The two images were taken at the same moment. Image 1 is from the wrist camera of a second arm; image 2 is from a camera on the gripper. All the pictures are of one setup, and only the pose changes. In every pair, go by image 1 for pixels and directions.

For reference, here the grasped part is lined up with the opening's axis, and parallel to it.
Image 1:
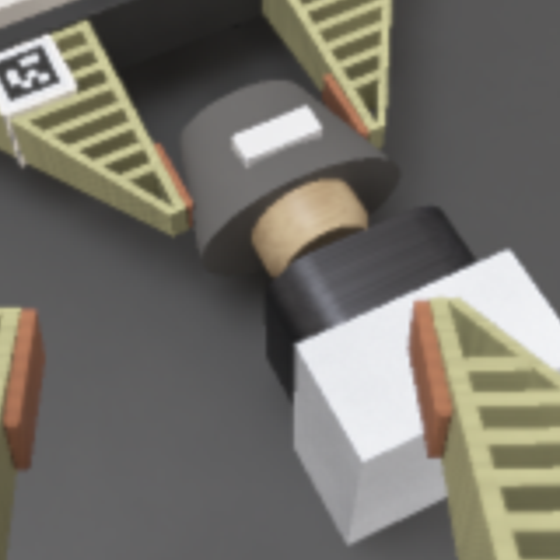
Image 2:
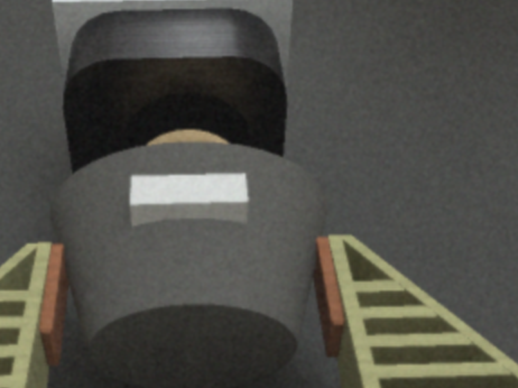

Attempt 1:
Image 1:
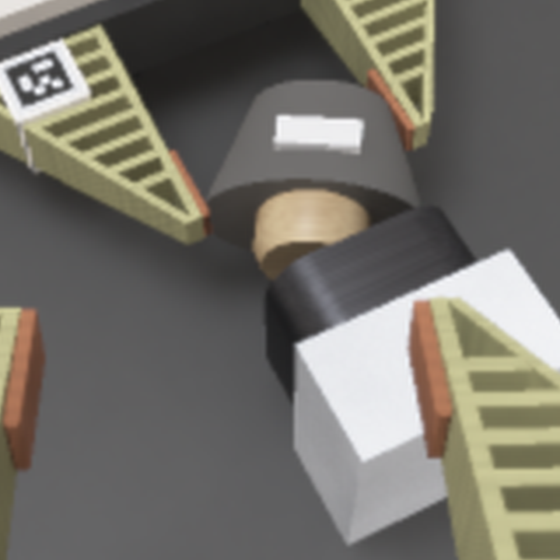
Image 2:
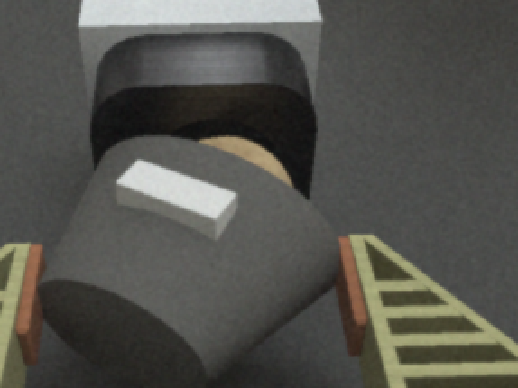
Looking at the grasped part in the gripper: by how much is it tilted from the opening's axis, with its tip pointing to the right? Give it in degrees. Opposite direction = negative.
-29.5

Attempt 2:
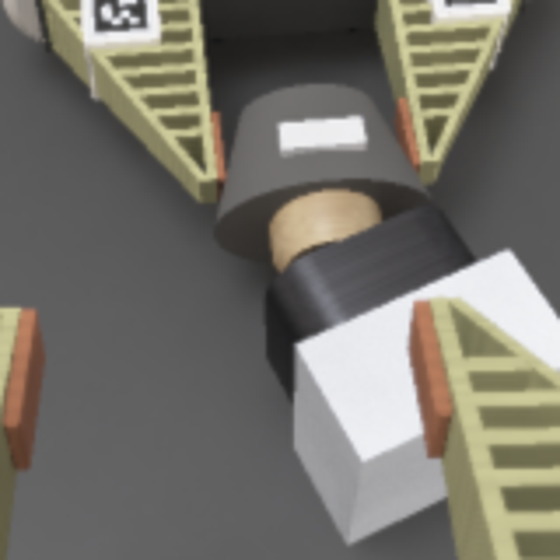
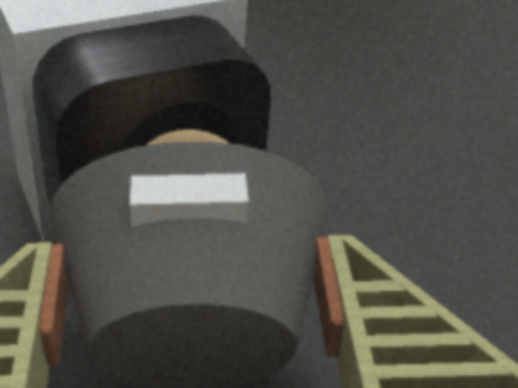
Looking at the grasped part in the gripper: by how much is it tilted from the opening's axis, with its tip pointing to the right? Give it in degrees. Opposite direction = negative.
-18.6
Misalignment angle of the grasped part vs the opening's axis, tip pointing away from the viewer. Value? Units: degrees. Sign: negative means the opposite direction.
-7.4

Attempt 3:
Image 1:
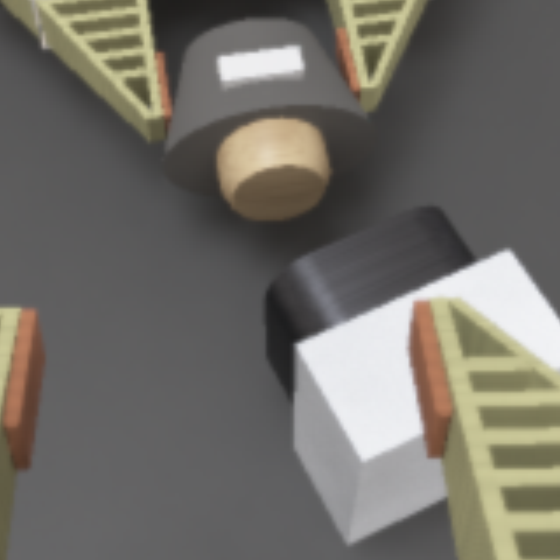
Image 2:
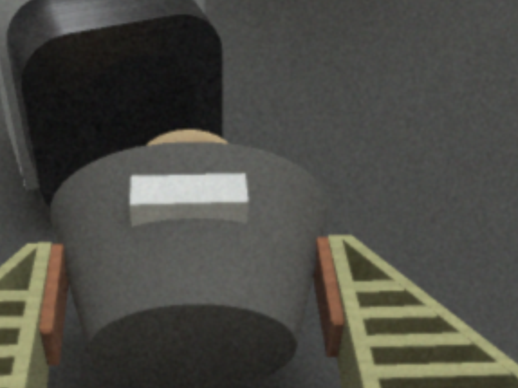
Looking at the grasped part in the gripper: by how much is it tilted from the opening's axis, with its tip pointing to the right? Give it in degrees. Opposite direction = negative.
-16.4
